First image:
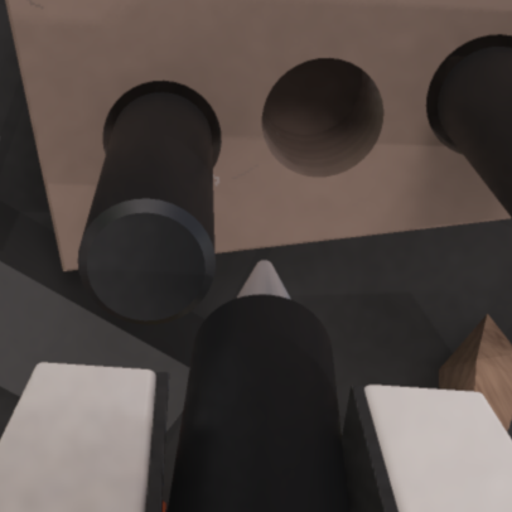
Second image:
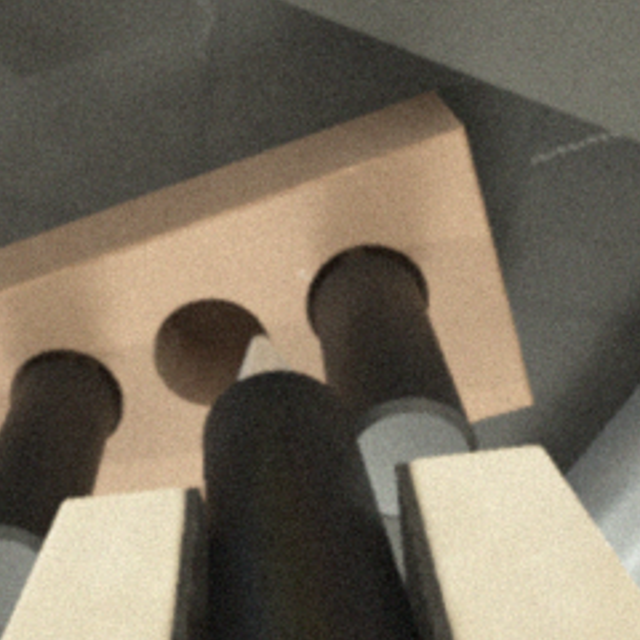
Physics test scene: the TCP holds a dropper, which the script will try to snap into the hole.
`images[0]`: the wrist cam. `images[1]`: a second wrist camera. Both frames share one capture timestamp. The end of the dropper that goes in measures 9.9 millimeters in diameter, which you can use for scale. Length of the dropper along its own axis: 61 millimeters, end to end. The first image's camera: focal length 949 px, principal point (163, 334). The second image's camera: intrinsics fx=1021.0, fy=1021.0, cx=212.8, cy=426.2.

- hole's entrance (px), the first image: (322, 119)
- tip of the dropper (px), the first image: (264, 268)
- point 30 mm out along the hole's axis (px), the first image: (354, 199)
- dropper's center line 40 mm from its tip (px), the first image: (258, 476)
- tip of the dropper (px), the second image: (260, 344)
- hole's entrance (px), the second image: (212, 354)
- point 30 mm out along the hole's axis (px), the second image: (202, 469)
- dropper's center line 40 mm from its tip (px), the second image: (299, 564)
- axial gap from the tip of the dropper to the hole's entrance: 24.2 mm
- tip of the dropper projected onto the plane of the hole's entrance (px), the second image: (259, 267)
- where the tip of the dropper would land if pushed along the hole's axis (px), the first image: (254, 194)

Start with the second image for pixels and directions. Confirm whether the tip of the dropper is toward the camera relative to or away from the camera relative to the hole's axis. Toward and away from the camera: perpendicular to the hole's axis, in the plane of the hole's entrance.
toward

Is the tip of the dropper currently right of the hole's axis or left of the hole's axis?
right

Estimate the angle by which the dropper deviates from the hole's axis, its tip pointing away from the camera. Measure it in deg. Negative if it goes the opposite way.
1

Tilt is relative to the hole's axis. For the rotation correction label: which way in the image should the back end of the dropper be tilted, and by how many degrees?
Left, 4°

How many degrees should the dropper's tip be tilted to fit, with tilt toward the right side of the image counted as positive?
4°
